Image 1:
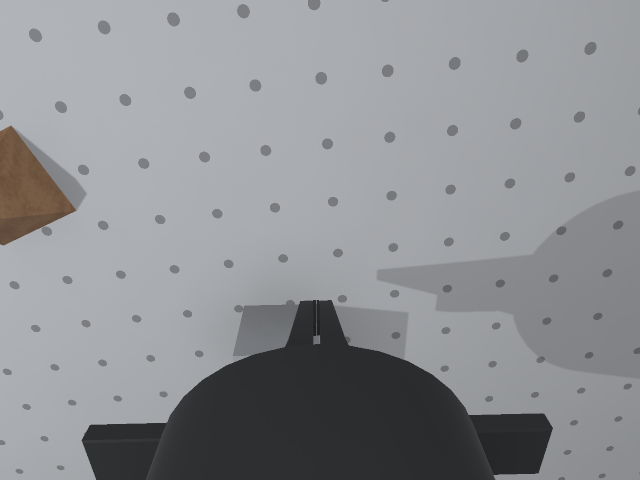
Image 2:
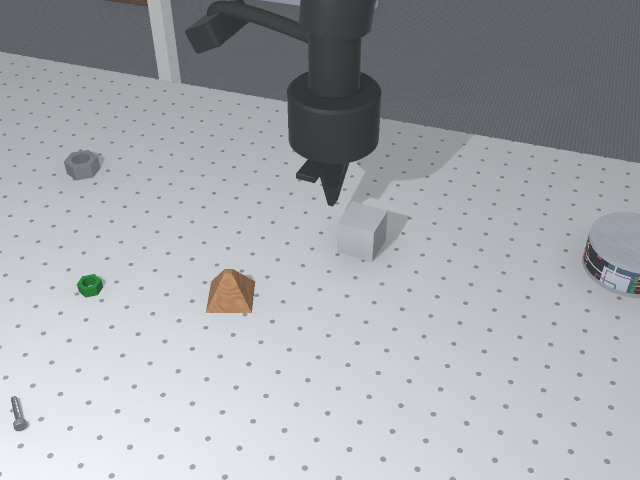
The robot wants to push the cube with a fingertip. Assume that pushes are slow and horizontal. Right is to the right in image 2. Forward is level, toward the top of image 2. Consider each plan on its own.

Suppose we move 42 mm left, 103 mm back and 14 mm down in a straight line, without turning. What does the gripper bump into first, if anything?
Nothing

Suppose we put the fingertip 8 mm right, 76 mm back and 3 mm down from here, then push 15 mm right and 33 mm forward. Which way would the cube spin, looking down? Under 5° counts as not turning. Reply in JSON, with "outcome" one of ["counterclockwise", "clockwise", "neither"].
{"outcome": "neither"}

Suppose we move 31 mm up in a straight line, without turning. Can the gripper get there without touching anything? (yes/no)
yes

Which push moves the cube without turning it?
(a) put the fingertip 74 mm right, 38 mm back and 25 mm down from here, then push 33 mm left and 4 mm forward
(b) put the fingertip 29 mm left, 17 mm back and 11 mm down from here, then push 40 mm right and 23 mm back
(a)

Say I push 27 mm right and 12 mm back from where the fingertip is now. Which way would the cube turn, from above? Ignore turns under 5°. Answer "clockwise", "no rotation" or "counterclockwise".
clockwise

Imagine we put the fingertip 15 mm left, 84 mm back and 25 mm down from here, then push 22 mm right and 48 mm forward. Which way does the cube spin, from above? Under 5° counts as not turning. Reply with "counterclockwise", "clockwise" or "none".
clockwise

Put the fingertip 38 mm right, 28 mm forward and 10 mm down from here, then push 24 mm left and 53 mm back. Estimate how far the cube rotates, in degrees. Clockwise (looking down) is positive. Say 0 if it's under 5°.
-37

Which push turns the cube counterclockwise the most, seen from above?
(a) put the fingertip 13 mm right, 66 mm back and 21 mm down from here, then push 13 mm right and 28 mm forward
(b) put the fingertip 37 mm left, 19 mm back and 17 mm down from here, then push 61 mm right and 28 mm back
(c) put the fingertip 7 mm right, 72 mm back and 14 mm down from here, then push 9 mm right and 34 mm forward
(b)

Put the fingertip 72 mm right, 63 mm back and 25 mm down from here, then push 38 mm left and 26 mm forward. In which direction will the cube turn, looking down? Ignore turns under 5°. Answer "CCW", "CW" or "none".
none

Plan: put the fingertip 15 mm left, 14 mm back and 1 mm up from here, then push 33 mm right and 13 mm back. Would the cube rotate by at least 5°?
No.

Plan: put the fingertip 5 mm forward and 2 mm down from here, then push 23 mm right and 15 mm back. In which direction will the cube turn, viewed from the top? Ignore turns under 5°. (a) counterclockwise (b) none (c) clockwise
c

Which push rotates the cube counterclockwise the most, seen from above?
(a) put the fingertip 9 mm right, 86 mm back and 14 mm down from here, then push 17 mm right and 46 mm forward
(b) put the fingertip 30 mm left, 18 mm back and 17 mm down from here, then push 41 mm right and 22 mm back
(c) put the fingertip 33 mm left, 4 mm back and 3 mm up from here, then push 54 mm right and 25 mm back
(b)
